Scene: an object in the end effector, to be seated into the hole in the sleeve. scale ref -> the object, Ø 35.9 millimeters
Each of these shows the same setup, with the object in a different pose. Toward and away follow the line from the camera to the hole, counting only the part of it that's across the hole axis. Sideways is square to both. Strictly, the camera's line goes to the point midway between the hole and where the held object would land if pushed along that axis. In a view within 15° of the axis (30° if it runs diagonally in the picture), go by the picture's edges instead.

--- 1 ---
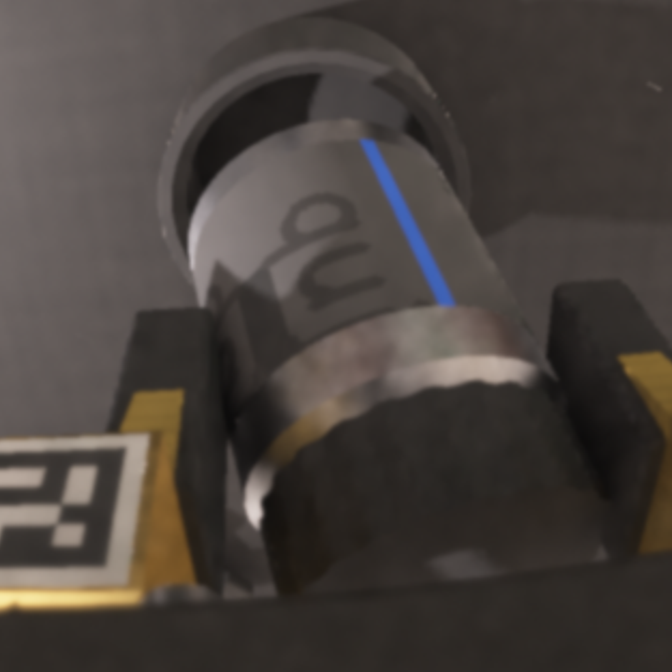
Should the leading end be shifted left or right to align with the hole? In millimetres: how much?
0.1 mm right

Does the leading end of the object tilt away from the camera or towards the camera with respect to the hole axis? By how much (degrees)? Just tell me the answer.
18° towards

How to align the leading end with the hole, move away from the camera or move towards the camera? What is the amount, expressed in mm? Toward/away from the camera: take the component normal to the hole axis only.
0.4 mm away
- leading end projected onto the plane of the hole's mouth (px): (314, 200)
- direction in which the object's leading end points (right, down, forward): [-0.29, -0.70, 0.66]
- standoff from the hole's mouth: 7.3 mm

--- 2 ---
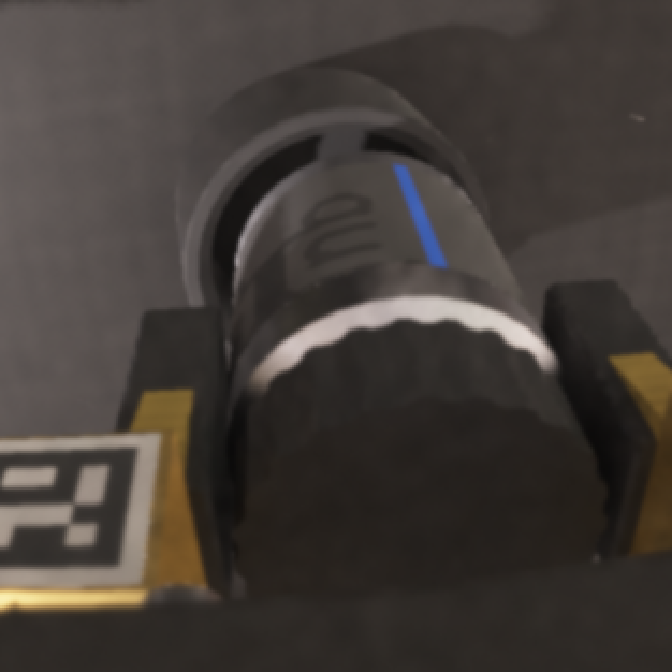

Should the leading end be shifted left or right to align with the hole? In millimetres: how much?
2.2 mm left

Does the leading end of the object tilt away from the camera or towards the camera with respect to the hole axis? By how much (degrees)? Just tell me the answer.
3° away
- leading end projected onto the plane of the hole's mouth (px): (358, 257)
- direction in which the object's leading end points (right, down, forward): [-0.11, -0.49, 0.86]
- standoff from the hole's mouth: 2.5 mm

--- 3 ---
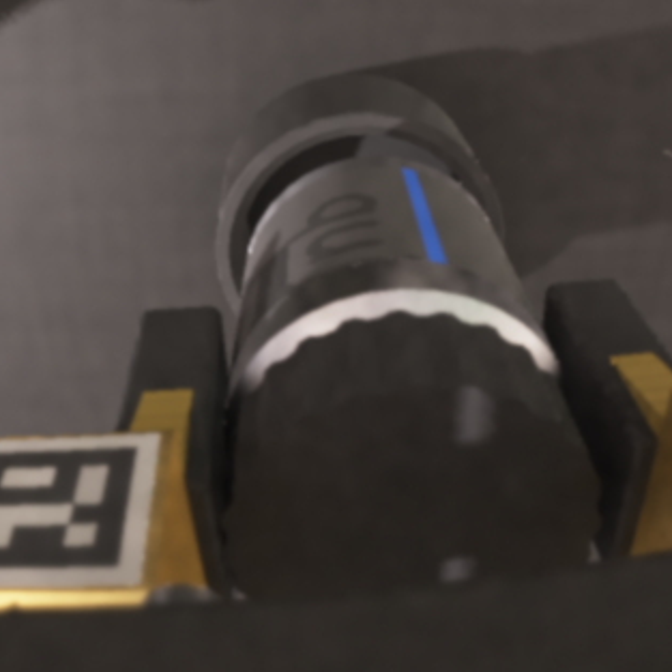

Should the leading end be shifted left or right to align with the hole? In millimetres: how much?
0.9 mm left

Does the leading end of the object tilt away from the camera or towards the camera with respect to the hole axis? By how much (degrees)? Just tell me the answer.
2° away

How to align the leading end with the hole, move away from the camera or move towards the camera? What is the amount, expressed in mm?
2.8 mm away
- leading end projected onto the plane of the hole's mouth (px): (364, 236)
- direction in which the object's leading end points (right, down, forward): [-0.07, -0.46, 0.88]
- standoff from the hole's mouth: 11.6 mm

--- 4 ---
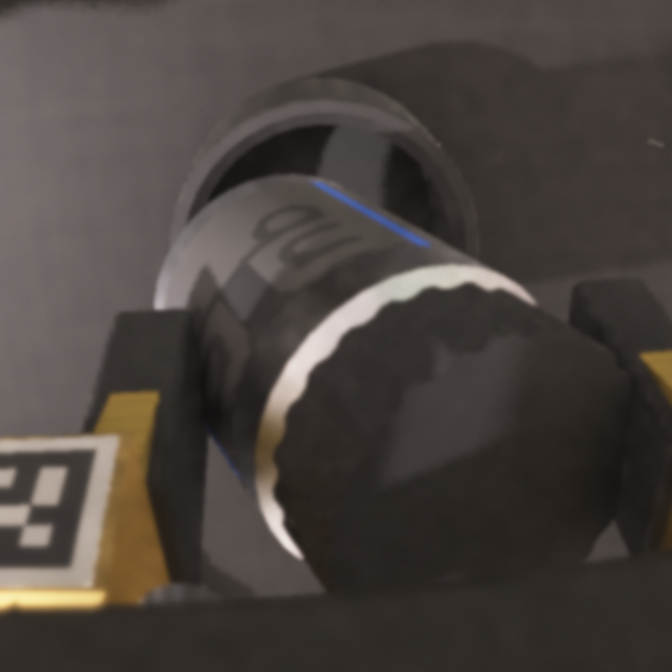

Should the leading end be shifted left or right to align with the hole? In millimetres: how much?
7.8 mm right

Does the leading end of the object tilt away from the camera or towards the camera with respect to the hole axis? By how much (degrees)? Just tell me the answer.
2° towards

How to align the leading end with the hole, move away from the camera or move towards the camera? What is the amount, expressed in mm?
3.5 mm towards
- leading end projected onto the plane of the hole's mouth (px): (274, 281)
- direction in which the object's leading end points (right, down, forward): [-0.46, -0.34, 0.82]
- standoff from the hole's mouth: 5.9 mm

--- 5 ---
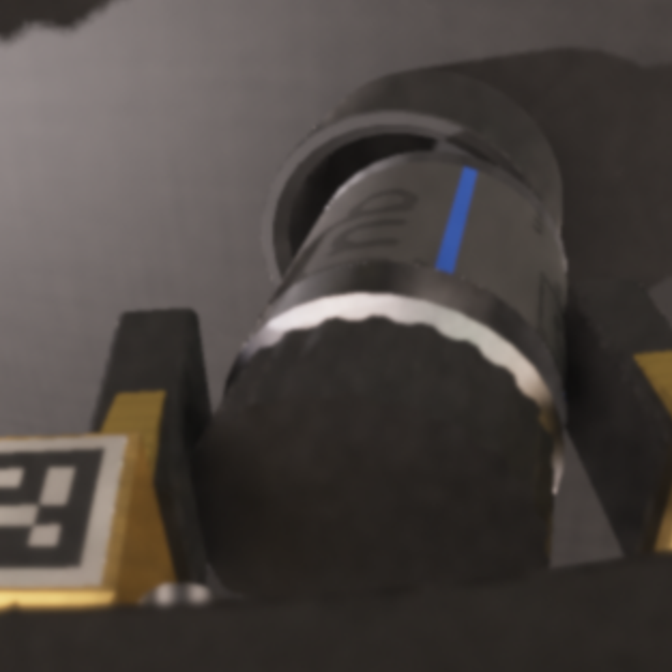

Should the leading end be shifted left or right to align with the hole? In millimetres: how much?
5.5 mm left

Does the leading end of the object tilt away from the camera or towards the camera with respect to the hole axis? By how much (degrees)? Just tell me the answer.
1° away

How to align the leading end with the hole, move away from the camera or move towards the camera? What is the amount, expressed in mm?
4.2 mm away
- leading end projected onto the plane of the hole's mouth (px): (446, 247)
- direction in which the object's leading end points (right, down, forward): [0.19, -0.49, 0.85]
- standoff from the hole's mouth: 5.5 mm
